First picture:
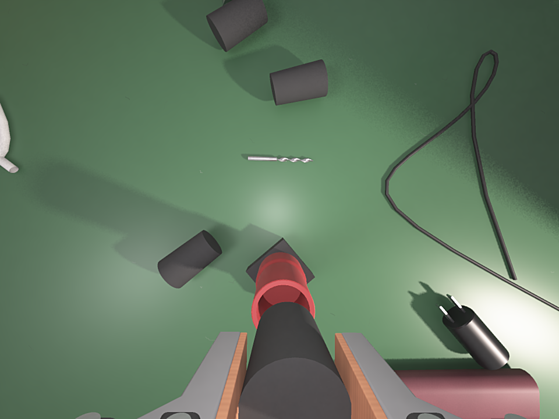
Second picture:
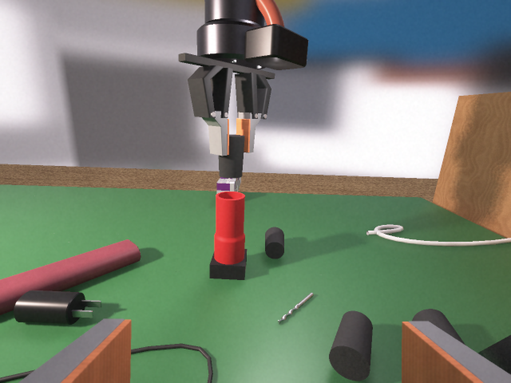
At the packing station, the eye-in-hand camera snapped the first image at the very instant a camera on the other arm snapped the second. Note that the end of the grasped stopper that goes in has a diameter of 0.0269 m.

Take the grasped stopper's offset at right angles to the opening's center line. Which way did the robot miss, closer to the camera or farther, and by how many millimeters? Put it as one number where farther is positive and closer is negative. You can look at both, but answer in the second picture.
-1 mm
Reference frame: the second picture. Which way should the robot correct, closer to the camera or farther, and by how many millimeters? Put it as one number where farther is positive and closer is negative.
+1 mm
